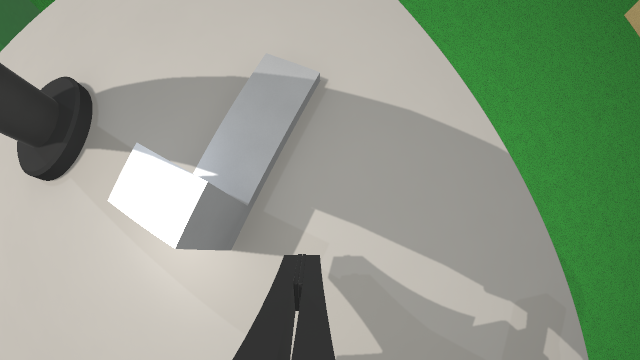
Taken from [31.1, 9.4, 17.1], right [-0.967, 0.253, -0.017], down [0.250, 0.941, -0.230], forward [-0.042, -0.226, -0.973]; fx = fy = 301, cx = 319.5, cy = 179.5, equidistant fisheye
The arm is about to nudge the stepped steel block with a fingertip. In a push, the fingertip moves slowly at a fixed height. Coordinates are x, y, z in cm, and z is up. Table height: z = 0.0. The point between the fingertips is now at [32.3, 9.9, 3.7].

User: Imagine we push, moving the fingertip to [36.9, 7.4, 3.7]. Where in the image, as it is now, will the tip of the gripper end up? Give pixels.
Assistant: [196, 236]

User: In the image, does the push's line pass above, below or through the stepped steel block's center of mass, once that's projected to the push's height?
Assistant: Below it

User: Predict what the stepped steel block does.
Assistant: It slides, and turns clockwise by about 15° (seen from above).

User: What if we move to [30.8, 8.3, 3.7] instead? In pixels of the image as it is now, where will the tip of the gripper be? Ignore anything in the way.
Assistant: [326, 222]

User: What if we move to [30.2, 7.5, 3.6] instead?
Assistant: [333, 204]

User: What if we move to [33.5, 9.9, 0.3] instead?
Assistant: [286, 268]
